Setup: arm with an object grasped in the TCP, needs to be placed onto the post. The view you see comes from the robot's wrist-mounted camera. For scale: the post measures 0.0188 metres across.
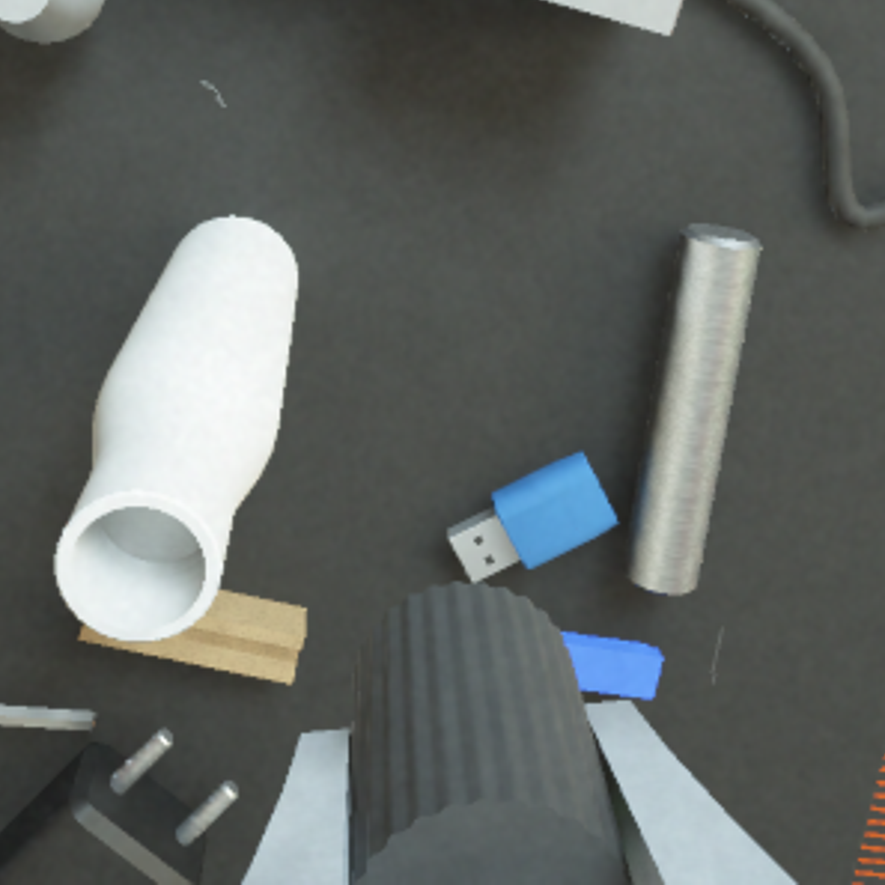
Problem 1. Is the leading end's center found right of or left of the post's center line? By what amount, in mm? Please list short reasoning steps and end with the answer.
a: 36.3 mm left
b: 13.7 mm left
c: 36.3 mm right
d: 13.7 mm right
Leading end at [463, 682], post at [137, 569]
Gap along the axis ≈ 13.2 mm
Pushed straight on, it lands at [452, 613]
Its miss has a component of 317.2 px right
Scale that way ≈ 8.73 px/mm
Offset = 317.2 / 8.73 = 36.3 mm
Final answer: c
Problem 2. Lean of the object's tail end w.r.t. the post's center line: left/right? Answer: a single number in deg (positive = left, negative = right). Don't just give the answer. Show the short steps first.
Leading end at [463, 682]
20 mm back along its center line: [479, 819]
If it were straight, that would be at [485, 819]
The difference has a component of 5.9 px left
At about 11.19 px/mm, that's 5.9 / 11.19 = 0.5 mm
Its tail end leans asin(0.5 / 20) = 1° that way, so its leading end points right
Final answer: 1
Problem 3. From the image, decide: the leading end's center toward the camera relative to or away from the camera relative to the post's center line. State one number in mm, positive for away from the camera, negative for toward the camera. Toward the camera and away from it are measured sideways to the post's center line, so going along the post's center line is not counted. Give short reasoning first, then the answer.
Leading end at [463, 682], post at [137, 569]
Gap along the axis ≈ 13.2 mm
Pushed straight on, it lands at [452, 613]
Its miss has a component of 27.2 px away from the camera
Scale that way ≈ 7.99 px/mm
Offset = 27.2 / 7.99 = 3.4 mm
Final answer: 3.4
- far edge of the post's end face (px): [134, 644]
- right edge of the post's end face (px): [220, 573]
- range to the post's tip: 14.7 cm
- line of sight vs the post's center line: 30 degrees
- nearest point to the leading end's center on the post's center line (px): [116, 635]
